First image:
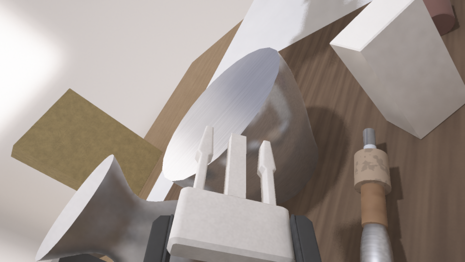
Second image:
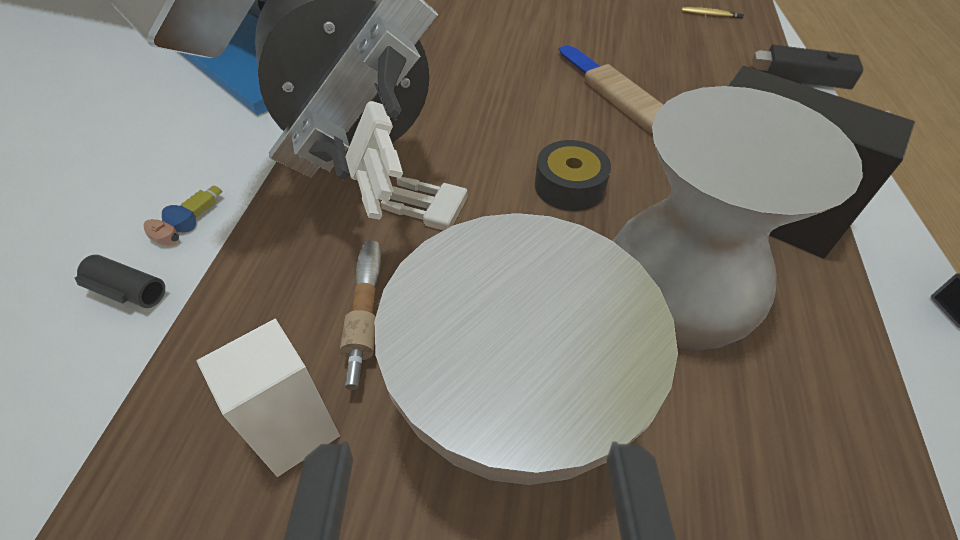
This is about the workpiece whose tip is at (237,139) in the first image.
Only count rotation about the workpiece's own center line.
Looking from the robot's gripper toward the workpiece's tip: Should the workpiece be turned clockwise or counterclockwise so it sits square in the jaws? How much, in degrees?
Counterclockwise, 16°
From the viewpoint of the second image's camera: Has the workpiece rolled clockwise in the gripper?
No
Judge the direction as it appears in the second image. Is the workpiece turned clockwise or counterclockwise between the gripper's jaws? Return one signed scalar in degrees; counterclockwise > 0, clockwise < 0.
16
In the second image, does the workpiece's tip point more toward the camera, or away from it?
Toward
